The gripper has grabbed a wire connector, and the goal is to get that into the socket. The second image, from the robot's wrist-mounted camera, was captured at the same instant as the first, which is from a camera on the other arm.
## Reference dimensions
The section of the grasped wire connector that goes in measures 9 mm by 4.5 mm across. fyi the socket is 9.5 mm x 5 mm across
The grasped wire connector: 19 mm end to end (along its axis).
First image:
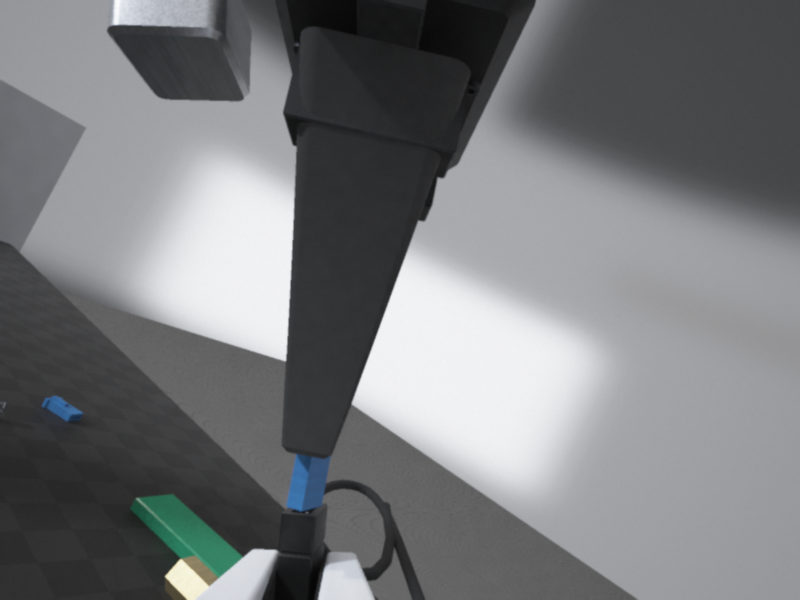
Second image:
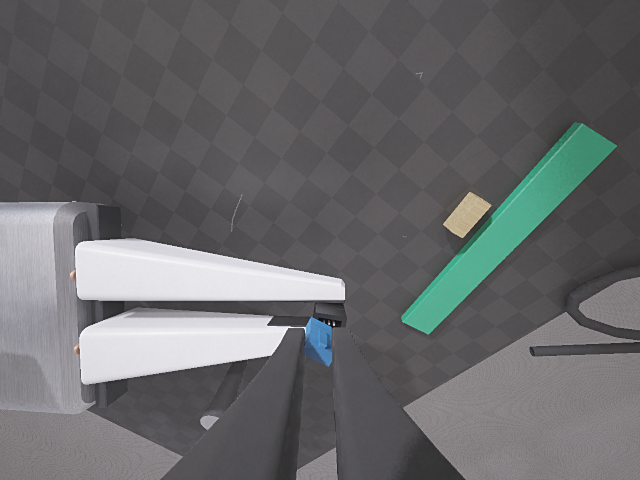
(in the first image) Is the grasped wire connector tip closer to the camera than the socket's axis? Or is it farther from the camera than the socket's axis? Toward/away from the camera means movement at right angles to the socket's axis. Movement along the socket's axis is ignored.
closer

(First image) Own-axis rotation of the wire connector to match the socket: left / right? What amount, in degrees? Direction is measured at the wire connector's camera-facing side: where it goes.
right, 19°

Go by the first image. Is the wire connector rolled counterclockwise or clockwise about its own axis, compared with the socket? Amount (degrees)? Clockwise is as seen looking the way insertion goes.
clockwise, 19°

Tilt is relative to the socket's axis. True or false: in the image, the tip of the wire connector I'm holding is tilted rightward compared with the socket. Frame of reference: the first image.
False

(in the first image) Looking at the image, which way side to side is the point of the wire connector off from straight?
Left

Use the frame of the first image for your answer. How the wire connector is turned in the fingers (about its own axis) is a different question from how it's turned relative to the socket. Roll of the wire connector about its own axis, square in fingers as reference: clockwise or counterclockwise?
clockwise
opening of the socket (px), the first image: (305, 508)
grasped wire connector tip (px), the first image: (304, 507)
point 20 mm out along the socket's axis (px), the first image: (312, 428)
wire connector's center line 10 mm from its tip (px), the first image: (311, 466)
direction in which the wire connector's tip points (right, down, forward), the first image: [-0.17, 0.98, -0.14]
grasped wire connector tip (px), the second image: (318, 326)
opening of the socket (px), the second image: (329, 325)
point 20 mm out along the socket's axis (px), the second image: (330, 347)
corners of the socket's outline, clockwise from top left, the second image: (318, 317), (341, 321), (339, 333), (316, 329)
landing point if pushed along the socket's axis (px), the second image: (318, 325)
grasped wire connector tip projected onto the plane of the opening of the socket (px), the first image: (303, 512)
